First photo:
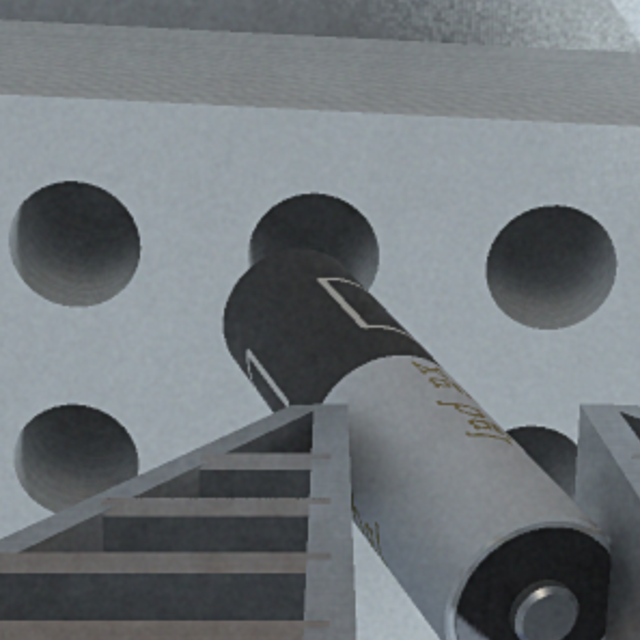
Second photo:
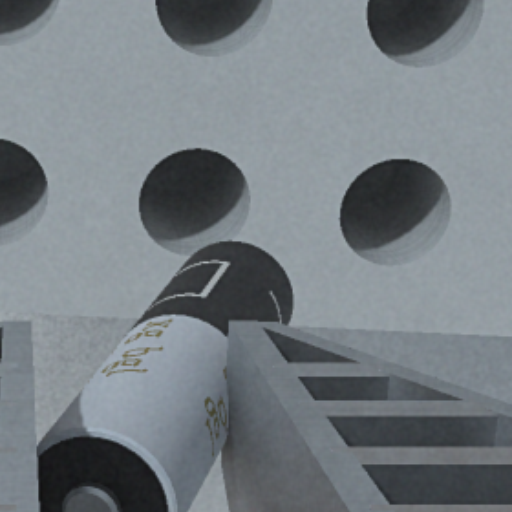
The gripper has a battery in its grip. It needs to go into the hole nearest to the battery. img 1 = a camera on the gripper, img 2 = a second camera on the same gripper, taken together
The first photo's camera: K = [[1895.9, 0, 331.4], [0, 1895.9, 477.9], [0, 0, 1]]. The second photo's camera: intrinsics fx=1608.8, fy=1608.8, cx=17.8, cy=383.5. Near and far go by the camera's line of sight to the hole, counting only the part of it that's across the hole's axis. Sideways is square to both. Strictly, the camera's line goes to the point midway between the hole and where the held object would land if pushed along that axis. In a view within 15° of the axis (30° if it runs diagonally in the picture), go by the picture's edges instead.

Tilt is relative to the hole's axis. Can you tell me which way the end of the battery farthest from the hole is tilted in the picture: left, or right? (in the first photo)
Right

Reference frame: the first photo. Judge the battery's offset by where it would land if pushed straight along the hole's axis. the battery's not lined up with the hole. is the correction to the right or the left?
to the right

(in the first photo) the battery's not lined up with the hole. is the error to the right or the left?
to the left

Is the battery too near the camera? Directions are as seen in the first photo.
Yes
